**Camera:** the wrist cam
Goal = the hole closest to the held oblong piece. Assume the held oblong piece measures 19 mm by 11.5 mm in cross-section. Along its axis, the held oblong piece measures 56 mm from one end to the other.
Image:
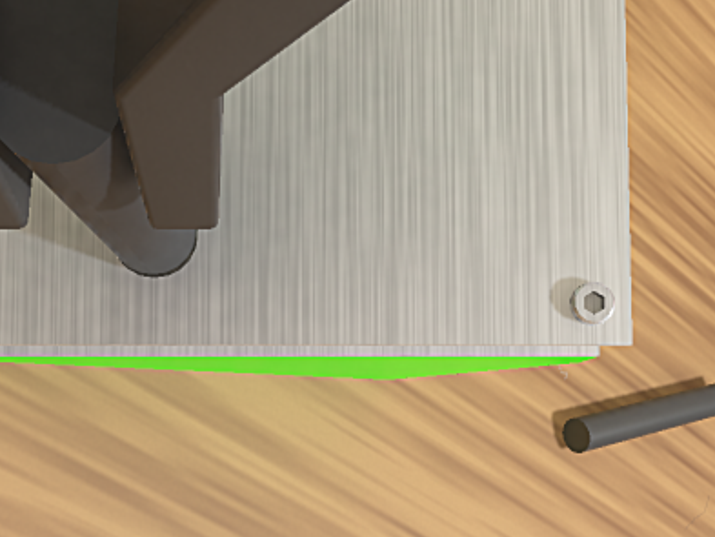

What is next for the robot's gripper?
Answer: It's lined up and straight, so guide it straight in.
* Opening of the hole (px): [154, 207]
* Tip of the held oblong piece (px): [153, 204]
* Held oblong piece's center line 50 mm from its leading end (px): [71, 78]
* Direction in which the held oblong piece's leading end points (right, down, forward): [0.01, 0.07, 1.00]
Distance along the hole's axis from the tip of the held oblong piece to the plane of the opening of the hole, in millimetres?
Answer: Can't tell exactly when looking along the axis: about 0 to 10 mm. A look from the side would help.
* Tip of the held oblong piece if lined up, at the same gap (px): [153, 205]
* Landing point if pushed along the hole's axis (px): [155, 206]
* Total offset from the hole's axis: 0.1 mm
